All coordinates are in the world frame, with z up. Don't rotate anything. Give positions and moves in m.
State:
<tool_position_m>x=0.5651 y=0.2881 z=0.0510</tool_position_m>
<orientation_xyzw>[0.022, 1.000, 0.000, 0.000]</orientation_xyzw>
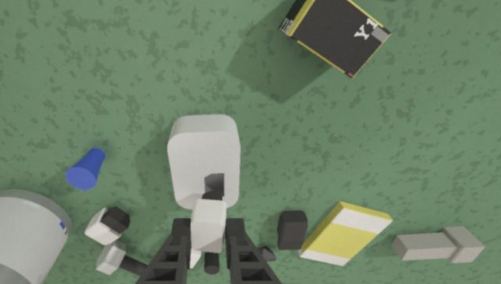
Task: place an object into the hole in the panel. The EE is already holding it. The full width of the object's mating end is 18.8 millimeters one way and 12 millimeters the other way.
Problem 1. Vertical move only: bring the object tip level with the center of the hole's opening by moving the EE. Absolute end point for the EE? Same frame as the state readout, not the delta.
x=0.5651 y=0.2881 z=0.0410
